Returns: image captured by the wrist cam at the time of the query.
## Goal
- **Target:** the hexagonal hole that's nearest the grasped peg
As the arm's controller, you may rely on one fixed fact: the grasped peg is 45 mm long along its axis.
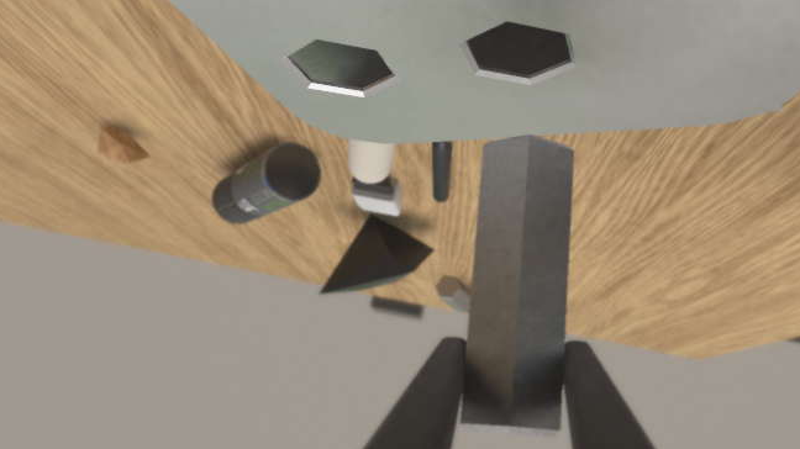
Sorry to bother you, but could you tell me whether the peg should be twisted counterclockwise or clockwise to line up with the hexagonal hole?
Counterclockwise

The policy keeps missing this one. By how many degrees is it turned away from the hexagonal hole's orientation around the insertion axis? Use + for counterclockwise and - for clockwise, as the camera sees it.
-12°

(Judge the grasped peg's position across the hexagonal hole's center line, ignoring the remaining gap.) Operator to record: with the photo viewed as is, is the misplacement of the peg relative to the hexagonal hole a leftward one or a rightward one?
Rightward

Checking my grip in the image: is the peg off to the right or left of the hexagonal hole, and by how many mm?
Right, 1.9 mm

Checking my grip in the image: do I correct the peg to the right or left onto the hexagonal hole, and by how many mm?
Left, 1.9 mm

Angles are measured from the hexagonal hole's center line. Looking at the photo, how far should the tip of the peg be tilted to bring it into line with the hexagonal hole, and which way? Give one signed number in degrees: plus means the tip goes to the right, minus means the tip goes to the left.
-2°
